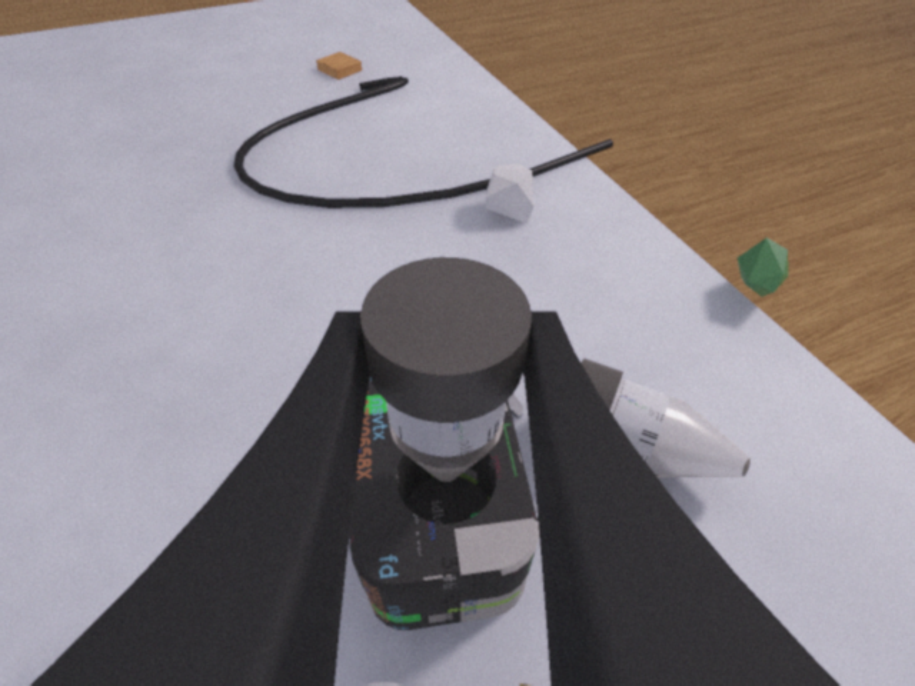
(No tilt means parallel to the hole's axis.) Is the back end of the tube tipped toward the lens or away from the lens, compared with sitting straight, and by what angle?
Away from the lens, 2.1°
